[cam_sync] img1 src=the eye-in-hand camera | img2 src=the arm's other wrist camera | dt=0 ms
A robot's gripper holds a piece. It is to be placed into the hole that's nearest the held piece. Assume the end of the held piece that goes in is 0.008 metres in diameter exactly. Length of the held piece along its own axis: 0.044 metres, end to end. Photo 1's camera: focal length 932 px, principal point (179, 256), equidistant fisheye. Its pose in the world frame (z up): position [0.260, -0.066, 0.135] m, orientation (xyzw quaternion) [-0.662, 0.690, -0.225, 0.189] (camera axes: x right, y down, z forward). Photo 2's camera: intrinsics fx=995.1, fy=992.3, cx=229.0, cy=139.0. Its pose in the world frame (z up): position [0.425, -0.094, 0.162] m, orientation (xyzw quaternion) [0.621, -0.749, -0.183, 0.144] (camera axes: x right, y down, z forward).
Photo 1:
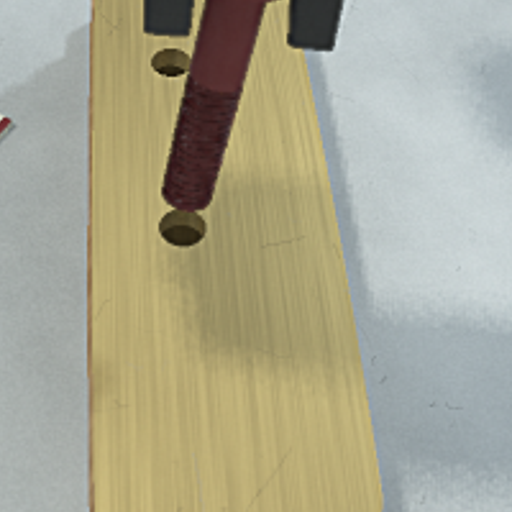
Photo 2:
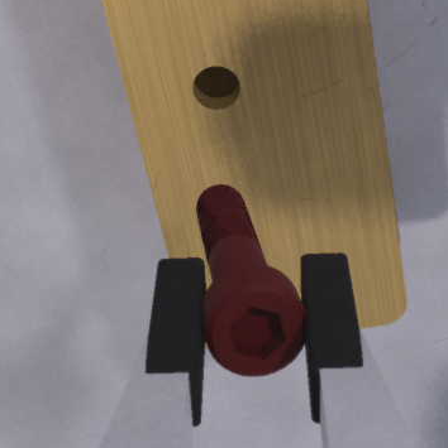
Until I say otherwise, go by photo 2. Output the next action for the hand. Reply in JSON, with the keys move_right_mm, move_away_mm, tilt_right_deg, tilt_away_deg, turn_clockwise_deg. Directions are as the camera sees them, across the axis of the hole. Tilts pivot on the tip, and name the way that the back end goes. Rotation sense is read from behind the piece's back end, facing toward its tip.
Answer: {"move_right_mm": -1.6, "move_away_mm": -10.5, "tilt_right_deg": -6, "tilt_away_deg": 11, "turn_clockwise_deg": 0}

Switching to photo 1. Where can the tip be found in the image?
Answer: (186, 195)

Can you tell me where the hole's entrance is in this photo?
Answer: (182, 227)

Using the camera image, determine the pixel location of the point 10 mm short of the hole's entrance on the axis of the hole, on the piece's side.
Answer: (184, 192)

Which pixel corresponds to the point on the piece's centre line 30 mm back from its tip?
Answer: (228, 28)

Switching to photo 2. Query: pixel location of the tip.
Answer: (220, 206)

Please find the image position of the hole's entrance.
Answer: (216, 88)

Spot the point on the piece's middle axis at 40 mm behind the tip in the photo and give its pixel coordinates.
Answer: (253, 317)

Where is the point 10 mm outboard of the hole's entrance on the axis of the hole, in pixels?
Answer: (215, 112)

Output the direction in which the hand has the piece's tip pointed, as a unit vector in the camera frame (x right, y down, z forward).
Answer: [-0.11, -0.27, 0.96]

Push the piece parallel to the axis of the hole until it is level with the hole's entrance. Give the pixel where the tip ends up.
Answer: (222, 141)

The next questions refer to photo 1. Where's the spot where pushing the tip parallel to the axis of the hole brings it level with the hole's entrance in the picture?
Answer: (180, 278)
